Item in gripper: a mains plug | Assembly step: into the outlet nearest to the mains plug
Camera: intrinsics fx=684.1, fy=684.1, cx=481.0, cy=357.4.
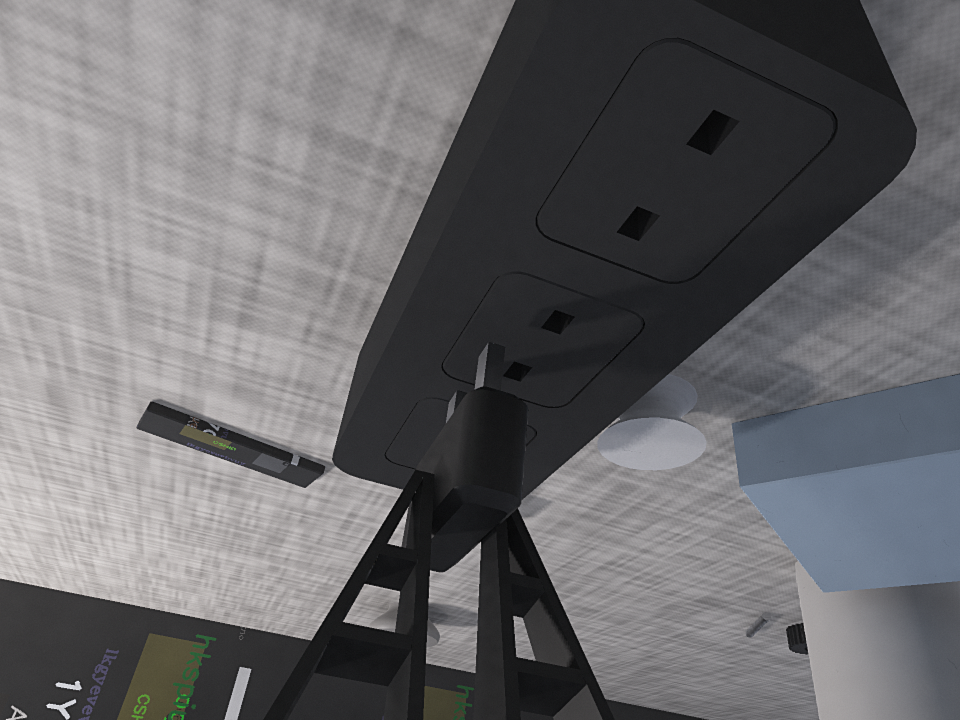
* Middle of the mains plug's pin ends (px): [475, 374]
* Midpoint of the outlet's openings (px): [536, 348]
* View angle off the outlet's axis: 53°
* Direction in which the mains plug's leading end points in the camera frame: [0.10, -0.80, 0.59]
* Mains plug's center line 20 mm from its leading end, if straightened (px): [465, 448]
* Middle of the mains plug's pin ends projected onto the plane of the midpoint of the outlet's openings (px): [478, 356]
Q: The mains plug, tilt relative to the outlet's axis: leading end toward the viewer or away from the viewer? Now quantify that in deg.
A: 0°
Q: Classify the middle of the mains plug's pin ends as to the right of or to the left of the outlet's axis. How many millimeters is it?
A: 13.7 mm left
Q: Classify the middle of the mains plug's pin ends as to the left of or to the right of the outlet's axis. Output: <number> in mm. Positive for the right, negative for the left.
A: -13.7
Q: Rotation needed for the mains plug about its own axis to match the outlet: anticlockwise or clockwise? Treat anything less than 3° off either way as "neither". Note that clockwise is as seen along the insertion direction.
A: neither
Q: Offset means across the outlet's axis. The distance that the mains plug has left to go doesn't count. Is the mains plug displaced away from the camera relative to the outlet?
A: Yes
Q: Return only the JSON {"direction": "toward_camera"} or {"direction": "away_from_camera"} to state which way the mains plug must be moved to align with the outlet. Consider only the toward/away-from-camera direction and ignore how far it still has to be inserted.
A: {"direction": "toward_camera"}
